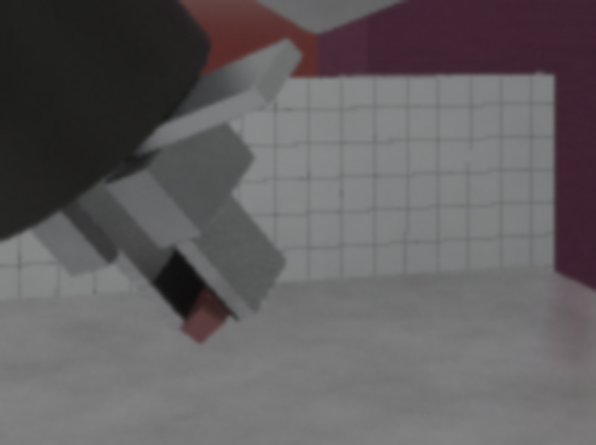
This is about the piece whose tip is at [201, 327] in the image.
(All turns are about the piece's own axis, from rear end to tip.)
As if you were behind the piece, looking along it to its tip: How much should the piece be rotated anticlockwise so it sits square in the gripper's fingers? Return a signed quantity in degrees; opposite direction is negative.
19
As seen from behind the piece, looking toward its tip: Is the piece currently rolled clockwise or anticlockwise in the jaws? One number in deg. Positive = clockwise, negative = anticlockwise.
19
